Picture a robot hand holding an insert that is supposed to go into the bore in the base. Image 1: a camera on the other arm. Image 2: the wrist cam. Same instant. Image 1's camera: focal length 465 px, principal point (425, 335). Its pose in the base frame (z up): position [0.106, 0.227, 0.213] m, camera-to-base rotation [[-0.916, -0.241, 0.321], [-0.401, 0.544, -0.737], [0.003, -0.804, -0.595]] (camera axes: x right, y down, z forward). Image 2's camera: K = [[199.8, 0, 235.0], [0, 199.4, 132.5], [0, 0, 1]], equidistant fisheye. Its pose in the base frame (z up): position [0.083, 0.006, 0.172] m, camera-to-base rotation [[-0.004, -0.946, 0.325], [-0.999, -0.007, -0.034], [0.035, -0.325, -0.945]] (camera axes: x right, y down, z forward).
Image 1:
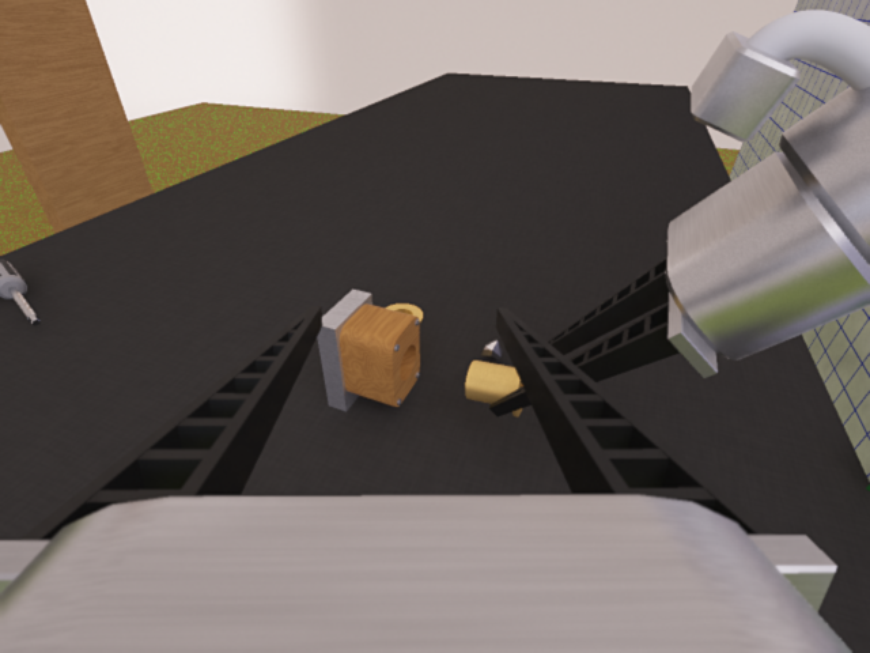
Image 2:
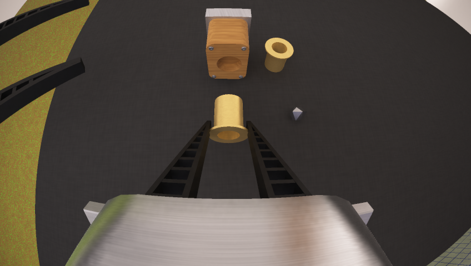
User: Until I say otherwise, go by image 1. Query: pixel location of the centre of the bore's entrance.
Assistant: (408, 362)
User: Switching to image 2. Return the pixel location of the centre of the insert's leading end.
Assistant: (228, 102)
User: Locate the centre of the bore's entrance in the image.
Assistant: (229, 64)
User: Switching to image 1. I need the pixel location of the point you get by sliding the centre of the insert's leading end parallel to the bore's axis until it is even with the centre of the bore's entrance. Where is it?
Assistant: (408, 361)
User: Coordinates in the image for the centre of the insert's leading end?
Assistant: (471, 379)
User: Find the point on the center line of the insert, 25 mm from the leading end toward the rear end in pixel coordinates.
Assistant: (509, 387)
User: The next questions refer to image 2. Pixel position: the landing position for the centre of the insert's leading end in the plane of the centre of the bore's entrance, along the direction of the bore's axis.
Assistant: (229, 63)
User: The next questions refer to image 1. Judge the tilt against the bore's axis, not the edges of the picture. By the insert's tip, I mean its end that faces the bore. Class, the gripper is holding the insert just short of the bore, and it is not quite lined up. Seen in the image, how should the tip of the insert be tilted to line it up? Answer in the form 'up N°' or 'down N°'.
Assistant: up 4°
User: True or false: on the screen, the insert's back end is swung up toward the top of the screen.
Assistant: True
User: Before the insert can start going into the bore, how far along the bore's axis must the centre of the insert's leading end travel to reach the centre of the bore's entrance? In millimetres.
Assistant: 46 mm
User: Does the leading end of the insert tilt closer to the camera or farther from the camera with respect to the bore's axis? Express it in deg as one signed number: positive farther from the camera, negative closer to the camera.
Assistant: 4
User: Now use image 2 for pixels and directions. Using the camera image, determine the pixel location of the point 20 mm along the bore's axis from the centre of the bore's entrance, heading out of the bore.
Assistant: (228, 79)
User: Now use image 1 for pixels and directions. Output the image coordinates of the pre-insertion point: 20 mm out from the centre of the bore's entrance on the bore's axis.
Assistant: (435, 370)
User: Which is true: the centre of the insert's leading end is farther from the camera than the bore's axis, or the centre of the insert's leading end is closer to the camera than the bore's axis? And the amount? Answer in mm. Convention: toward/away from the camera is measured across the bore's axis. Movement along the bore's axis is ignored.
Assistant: Closer, 1 mm
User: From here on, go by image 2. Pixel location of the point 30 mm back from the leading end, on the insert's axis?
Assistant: (228, 131)
